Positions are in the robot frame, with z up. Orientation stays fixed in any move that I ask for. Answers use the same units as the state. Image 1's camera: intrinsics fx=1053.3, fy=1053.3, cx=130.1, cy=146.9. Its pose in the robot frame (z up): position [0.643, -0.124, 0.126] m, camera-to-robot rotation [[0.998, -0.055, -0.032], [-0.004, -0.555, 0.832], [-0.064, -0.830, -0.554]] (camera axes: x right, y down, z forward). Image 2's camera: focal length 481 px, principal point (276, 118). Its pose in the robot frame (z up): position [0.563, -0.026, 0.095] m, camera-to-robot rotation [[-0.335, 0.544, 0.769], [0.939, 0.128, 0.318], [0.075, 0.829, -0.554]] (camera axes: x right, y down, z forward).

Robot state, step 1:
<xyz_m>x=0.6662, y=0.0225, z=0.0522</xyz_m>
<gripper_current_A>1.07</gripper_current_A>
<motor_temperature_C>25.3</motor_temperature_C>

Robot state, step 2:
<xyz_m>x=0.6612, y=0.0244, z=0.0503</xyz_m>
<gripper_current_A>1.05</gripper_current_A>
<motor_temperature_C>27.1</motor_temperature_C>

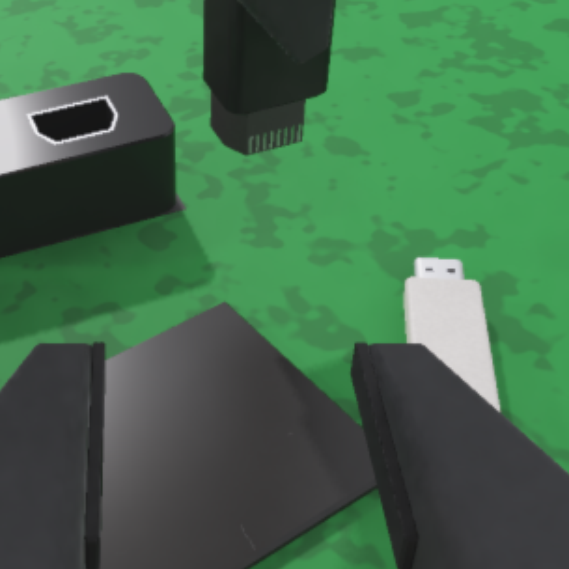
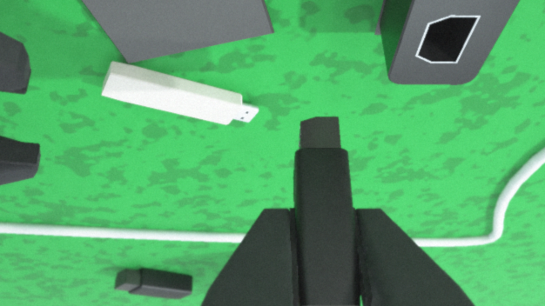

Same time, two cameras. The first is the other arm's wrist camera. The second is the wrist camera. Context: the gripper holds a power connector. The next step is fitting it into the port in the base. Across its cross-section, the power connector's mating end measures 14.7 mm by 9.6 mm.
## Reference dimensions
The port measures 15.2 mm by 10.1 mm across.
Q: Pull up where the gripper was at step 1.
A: x=0.6662, y=0.0225, z=0.0522
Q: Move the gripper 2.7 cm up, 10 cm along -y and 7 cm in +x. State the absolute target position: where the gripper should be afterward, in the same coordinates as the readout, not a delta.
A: x=0.7312, y=-0.0756, z=0.0773
